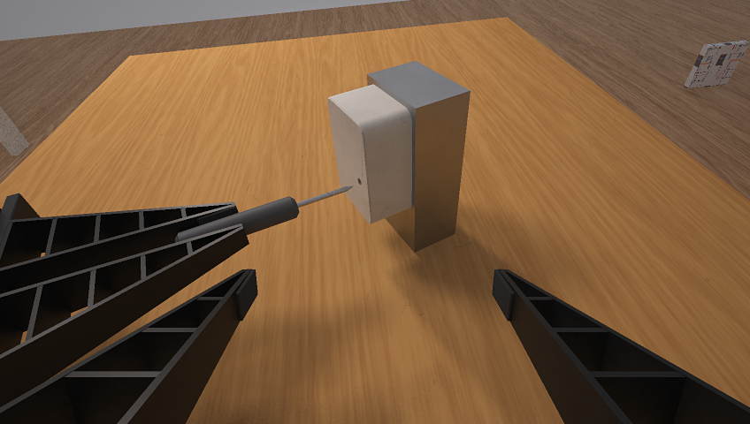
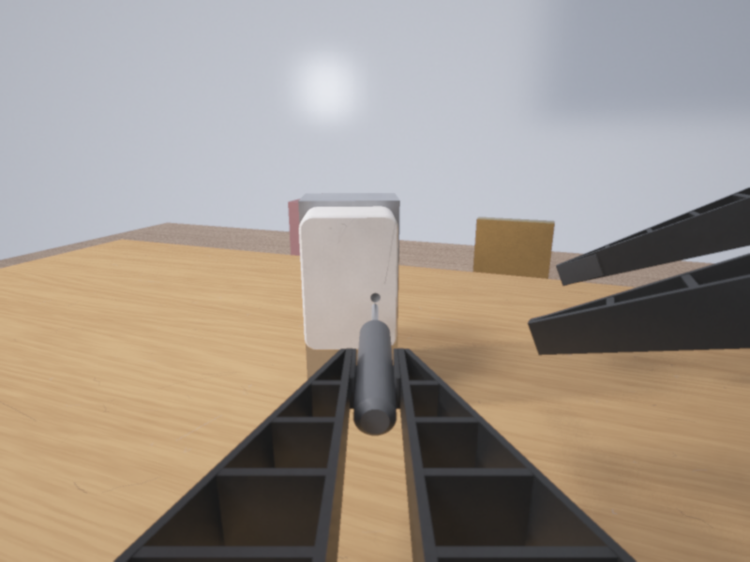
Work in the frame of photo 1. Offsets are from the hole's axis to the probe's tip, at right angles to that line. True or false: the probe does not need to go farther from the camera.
True

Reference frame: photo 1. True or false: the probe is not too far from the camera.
False

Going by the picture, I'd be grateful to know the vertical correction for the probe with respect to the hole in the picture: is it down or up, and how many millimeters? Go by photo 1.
Up, 0.8 mm

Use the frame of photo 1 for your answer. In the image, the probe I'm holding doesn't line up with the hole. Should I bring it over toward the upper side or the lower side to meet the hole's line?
upper

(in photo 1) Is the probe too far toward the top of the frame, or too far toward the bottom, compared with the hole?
Too far toward the bottom

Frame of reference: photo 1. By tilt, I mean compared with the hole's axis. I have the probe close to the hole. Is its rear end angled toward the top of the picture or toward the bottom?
Top

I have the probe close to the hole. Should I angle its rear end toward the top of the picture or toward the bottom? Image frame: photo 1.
Bottom

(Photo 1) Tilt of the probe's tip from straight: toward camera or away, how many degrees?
Toward, 2°

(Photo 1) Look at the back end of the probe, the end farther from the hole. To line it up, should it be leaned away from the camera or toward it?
Toward it

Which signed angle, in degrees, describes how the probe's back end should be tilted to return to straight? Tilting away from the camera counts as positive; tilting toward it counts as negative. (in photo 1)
-2°
